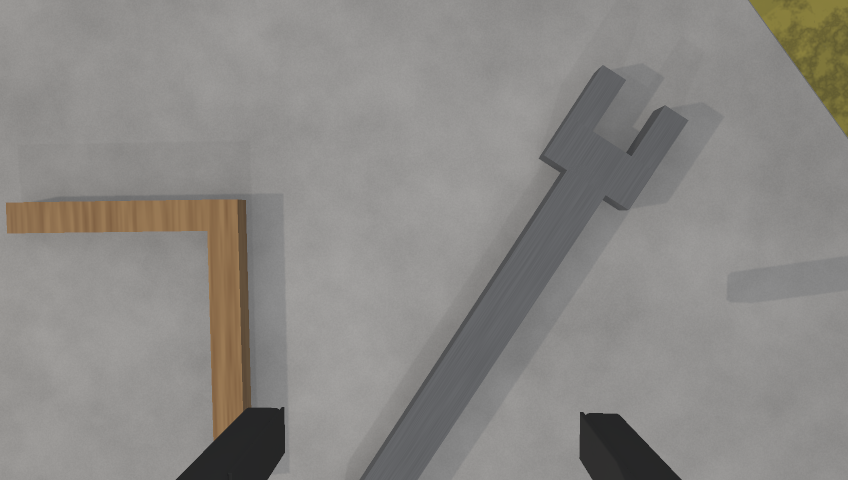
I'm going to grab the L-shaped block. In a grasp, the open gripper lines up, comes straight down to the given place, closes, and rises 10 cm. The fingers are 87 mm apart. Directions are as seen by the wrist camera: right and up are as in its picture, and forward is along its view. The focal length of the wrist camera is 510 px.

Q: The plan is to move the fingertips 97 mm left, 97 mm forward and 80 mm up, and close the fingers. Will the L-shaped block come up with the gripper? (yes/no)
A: no

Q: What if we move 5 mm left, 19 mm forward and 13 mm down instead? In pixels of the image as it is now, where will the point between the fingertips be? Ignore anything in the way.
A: (415, 450)

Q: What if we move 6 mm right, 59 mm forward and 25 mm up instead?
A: (444, 317)
